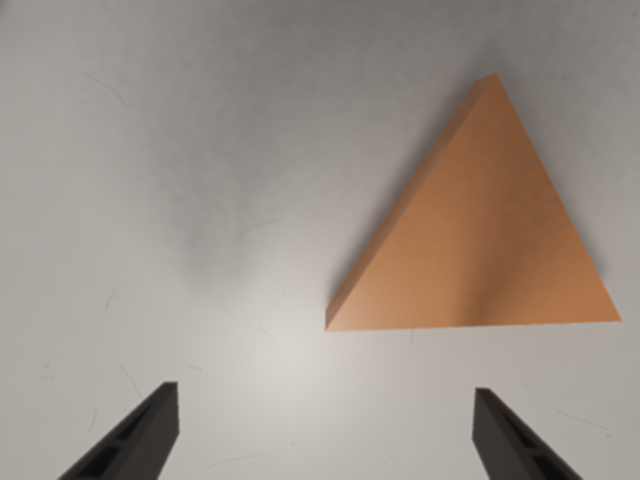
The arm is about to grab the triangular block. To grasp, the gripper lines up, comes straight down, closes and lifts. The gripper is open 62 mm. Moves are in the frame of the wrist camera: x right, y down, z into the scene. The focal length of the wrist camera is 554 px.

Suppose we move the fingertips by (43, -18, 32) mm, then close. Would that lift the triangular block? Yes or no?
No
